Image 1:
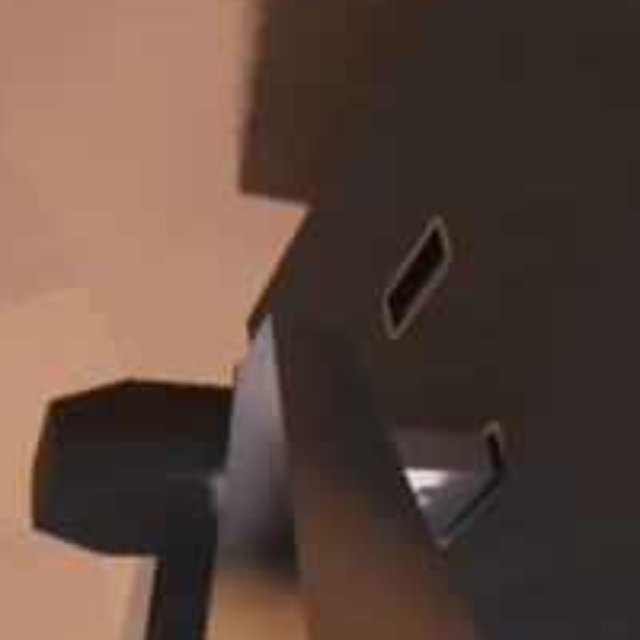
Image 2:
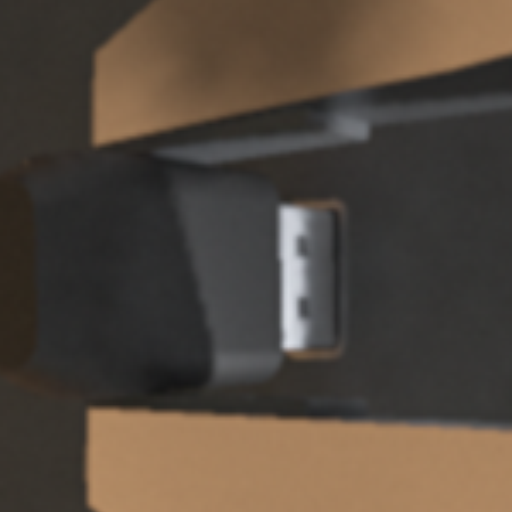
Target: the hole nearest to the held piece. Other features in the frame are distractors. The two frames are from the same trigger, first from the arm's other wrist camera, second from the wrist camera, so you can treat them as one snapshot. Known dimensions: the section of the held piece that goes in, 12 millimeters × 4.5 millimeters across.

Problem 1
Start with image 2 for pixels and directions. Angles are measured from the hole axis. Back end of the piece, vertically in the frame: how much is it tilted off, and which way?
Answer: 4°, down

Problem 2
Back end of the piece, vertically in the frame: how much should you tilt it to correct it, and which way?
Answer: 4°, up

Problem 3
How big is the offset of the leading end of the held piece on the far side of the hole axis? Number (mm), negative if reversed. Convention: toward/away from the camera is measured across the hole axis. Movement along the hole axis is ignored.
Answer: 0

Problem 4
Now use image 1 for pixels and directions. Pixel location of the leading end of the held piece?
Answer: (463, 487)

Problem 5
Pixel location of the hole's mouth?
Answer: (467, 486)

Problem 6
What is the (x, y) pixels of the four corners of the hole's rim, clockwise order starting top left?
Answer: (494, 427), (508, 475), (442, 542), (431, 496)

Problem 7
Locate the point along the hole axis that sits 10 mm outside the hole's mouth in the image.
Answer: (373, 478)

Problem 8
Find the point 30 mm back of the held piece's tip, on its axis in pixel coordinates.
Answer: (150, 471)

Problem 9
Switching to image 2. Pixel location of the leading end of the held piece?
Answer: (314, 278)

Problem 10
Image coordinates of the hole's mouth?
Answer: (315, 279)

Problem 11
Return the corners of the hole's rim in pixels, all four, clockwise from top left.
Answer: (291, 211), (339, 208), (338, 349), (290, 349)

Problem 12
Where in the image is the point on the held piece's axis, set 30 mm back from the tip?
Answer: (91, 275)

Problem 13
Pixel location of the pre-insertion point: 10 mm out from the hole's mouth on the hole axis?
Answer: (253, 270)

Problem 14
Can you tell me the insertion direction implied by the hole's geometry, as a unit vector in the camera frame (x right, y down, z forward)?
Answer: [0.70, 0.01, 0.72]

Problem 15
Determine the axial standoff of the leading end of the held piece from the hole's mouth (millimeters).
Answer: 1 mm

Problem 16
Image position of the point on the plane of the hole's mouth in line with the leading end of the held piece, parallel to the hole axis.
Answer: (317, 279)

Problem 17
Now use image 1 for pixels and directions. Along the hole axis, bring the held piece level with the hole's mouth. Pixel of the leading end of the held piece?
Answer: (468, 488)
